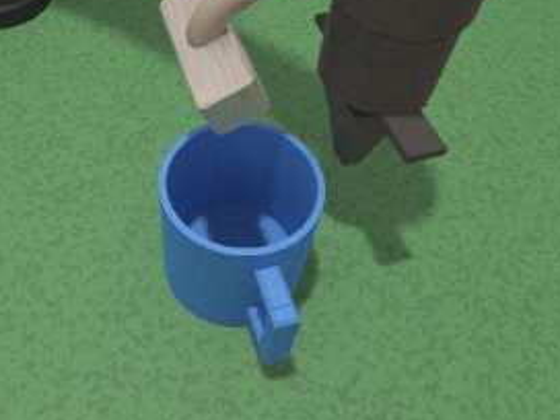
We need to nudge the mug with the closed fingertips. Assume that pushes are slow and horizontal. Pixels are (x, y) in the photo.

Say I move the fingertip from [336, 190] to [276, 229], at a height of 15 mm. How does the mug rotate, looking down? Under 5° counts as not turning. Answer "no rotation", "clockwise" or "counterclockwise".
no rotation
